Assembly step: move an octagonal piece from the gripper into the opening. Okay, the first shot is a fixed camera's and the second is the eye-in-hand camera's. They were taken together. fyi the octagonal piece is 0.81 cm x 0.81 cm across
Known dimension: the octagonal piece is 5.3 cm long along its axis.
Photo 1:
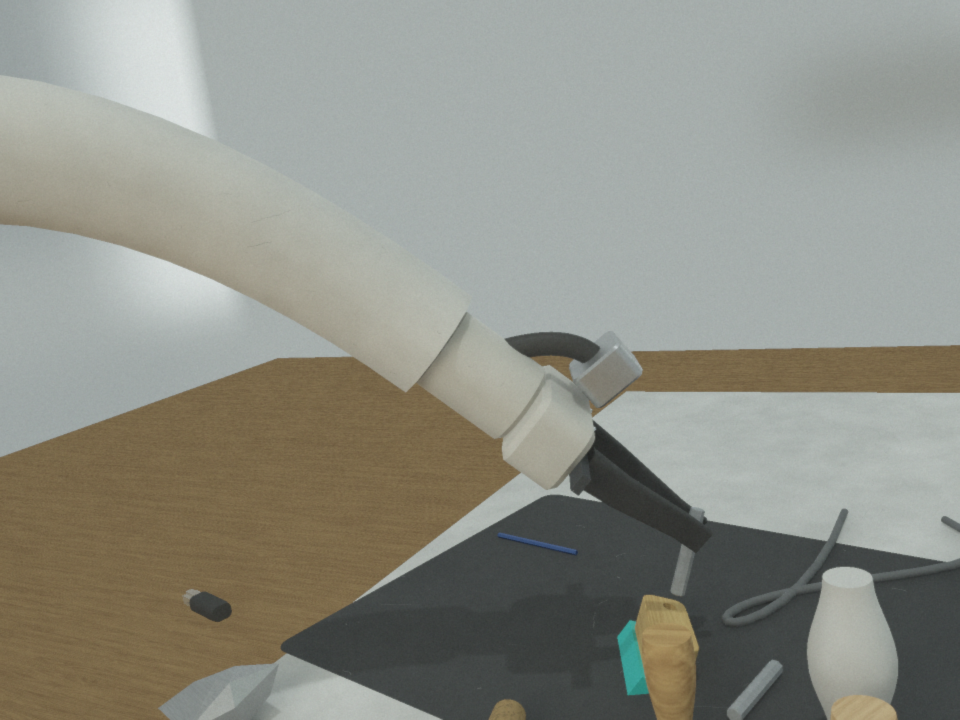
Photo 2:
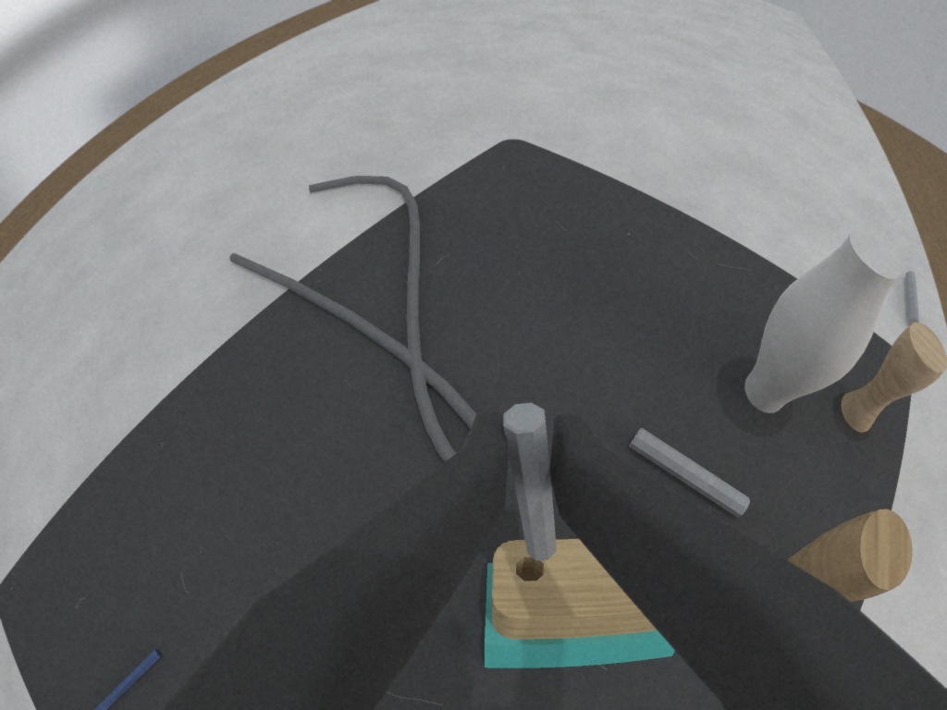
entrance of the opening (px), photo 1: [669, 606]
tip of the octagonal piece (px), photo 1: [677, 594]
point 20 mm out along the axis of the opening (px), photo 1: [678, 576]
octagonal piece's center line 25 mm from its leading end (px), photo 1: [686, 554]
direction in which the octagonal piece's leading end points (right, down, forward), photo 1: [-0.22, 0.97, 0.07]
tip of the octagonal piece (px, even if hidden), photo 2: [541, 548]
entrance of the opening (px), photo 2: [530, 568]
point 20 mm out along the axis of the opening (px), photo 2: [535, 535]
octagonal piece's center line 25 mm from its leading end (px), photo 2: [535, 499]
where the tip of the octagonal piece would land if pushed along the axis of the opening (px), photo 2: [538, 564]
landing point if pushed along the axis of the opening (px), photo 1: [672, 609]

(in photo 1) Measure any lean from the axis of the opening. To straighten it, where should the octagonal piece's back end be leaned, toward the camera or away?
It should be leaned toward the camera.

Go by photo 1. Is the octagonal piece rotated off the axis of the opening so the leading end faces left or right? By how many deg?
2 degrees right

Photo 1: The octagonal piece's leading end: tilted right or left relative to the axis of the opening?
right

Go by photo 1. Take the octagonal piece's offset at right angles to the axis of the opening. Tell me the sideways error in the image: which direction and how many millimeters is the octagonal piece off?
Right, 2.1 mm

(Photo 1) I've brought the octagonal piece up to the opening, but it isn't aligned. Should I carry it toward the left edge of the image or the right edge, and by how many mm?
The left edge, 2.1 mm

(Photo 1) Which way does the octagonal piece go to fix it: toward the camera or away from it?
Away from the camera, 2.2 mm.

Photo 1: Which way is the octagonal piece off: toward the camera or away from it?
Toward the camera, 2.2 mm.
